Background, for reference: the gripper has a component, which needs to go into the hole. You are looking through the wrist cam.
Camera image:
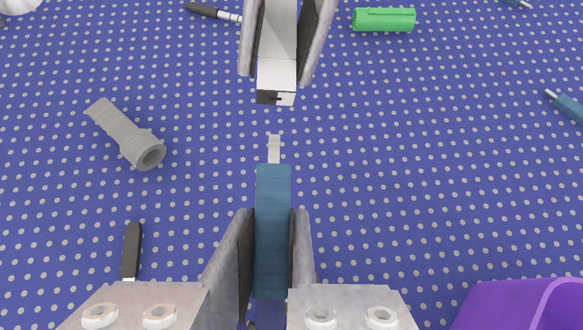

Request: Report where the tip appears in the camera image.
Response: (274, 134)
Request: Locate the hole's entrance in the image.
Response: (275, 98)
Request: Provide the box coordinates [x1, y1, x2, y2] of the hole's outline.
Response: [268, 97, 281, 100]
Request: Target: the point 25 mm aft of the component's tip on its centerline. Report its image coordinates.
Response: (272, 211)
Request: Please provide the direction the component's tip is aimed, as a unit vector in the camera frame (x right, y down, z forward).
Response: [0.01, -0.97, 0.22]
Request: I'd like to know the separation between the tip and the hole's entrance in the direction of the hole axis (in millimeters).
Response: 11.9
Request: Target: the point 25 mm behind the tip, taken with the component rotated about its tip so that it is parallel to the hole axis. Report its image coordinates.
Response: (272, 211)
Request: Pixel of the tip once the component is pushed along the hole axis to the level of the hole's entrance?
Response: (275, 101)
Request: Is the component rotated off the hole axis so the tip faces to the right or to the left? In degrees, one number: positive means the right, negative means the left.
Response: 0
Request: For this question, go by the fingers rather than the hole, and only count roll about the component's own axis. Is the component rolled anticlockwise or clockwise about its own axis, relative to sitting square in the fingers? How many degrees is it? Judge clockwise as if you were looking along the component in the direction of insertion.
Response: Hard to tell from this view: probably between 16 degrees clockwise and 25 degrees anticlockwise. I'd look again from closer, or from another side.
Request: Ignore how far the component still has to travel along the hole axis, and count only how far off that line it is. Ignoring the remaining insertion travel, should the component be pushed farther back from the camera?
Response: No.
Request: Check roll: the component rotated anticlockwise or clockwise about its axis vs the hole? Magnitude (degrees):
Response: Can't tell exactly from this view: probably between 8 degrees clockwise and 34 degrees anticlockwise. A closer look or another angle would help.
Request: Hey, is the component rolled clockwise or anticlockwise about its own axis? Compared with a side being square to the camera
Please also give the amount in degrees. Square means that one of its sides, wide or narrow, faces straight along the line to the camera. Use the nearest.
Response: Can't tell exactly from this view: probably between 36 degrees clockwise and 5 degrees anticlockwise. I'd look again from closer, or from another side.
